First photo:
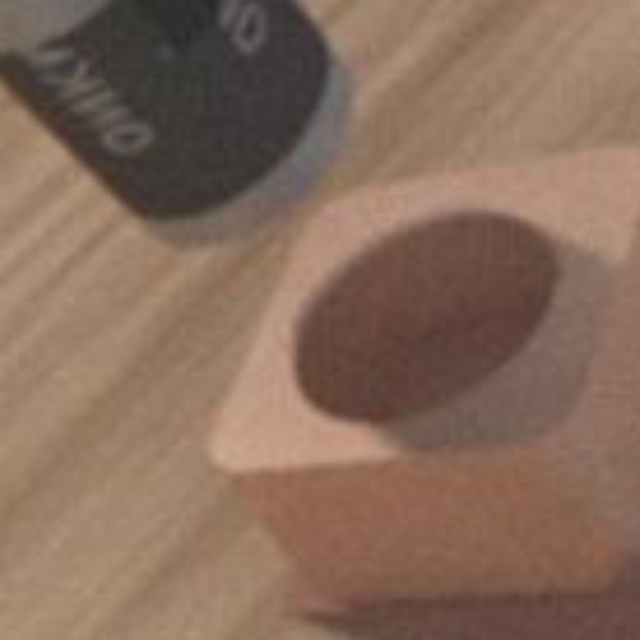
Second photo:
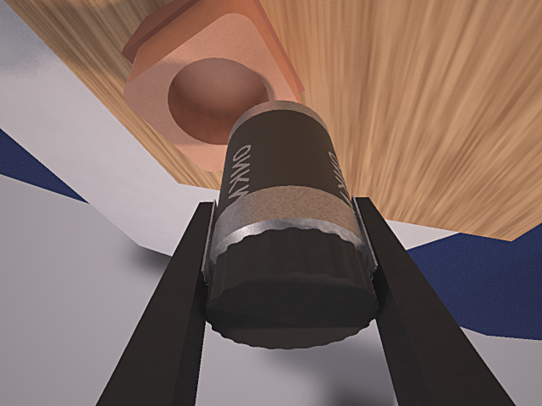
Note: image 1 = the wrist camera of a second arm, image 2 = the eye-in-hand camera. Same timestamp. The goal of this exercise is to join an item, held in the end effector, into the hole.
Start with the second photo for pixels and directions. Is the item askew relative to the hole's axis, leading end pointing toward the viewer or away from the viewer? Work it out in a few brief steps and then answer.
If it were straight, the item would be seen about 43° from end-on
It's seen about 33° from end-on
Its tail end leans 43 - 33 = 10° toward the viewer, so its leading end points away from the viewer
Answer: Away
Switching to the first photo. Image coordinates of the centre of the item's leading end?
x=247, y=148
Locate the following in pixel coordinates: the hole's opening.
x=422, y=314
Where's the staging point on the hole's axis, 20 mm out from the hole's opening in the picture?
x=371, y=231
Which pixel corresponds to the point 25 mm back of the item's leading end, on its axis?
x=165, y=55
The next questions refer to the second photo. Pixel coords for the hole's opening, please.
x=220, y=107
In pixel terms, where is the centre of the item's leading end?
x=278, y=146
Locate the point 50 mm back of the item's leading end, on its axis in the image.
x=285, y=232
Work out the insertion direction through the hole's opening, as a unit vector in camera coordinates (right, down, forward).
[-0.11, -0.80, 0.59]
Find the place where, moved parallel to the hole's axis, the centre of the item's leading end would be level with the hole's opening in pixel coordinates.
x=271, y=103
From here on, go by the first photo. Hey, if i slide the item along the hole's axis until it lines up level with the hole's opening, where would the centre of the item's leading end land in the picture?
x=332, y=280
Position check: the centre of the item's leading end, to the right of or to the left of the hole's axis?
Left
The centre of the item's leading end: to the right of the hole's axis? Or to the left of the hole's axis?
Left
